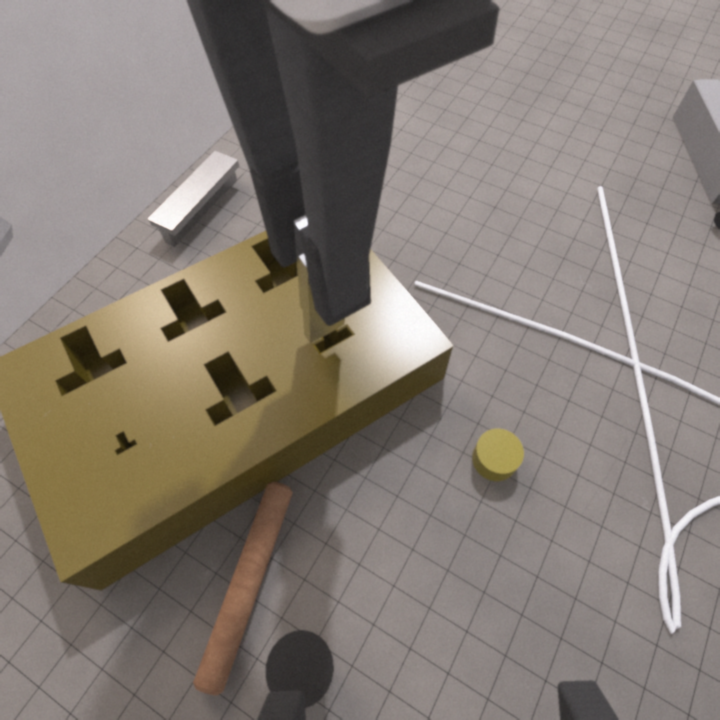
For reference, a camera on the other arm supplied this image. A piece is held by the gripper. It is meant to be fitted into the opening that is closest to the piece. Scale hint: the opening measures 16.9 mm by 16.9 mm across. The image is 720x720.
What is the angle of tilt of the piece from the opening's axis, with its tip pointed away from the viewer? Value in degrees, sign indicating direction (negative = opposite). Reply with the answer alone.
+9.7
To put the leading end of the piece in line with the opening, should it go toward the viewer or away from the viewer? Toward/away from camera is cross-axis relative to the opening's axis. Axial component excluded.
Away
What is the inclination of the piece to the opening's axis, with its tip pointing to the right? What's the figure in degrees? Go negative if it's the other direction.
-4.0
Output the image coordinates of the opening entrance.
(326, 329)
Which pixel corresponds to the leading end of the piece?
(317, 318)
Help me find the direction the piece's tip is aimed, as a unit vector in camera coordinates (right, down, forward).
[-0.09, 0.33, 0.94]
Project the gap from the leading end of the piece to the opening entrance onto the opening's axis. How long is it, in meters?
0.0147 m
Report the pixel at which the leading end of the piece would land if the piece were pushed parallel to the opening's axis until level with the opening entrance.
(320, 336)
